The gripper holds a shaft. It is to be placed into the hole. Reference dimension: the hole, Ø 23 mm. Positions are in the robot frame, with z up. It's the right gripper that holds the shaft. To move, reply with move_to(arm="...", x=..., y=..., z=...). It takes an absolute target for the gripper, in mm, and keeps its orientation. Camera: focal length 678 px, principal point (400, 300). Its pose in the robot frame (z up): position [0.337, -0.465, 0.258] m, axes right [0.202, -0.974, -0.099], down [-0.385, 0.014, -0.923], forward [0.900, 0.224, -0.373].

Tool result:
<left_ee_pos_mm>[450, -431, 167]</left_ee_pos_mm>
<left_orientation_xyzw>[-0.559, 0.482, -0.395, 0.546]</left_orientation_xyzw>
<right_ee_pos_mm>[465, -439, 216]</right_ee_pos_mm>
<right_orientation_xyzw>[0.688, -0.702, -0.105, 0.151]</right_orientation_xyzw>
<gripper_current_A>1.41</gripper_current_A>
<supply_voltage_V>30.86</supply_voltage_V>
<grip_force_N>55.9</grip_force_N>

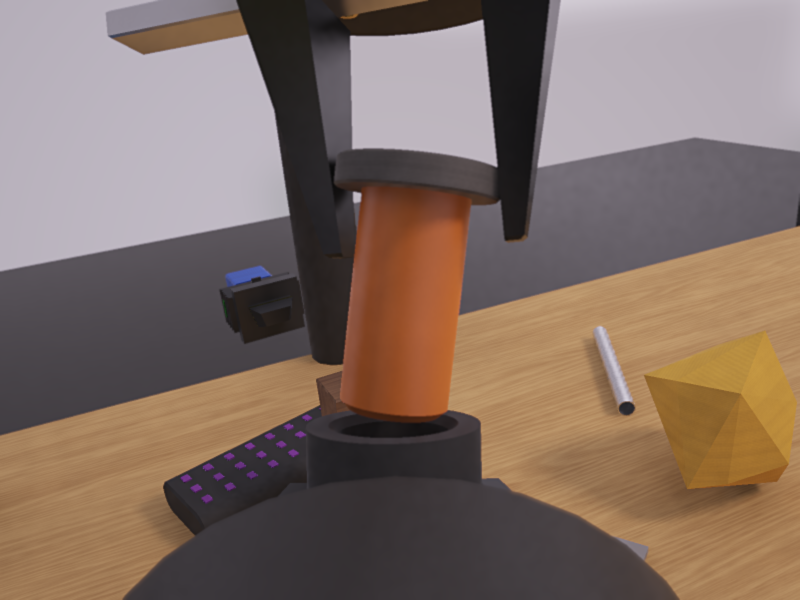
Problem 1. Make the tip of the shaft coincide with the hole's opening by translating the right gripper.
move_to(arm="right", x=466, y=-439, z=212)
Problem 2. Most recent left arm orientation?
[-0.559, 0.482, -0.395, 0.546]
